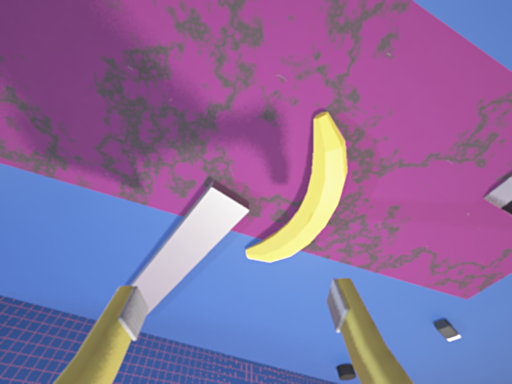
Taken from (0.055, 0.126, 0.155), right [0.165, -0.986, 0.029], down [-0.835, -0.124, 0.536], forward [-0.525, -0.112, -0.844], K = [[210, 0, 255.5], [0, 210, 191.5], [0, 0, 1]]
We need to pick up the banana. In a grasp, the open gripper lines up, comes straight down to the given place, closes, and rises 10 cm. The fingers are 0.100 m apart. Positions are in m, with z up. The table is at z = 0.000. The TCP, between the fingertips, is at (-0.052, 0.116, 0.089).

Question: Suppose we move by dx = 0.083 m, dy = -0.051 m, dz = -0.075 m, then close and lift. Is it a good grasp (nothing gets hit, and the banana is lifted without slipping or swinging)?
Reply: No

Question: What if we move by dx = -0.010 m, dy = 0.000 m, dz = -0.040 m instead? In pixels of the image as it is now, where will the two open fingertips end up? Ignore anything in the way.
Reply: (168, 251) and (306, 246)

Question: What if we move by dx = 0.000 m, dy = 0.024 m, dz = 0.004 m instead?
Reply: (91, 301) and (288, 294)

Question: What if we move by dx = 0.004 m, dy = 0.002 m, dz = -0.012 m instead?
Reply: (148, 271) and (321, 265)
